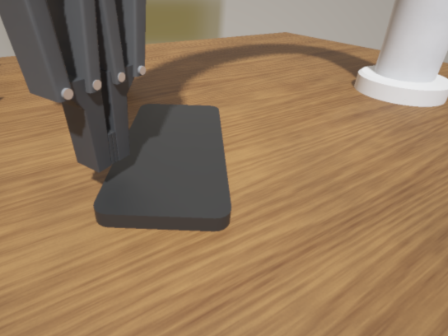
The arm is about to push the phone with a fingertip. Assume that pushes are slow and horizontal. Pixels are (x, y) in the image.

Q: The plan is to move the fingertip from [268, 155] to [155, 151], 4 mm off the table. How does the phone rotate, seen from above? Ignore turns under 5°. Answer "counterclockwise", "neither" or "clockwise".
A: clockwise
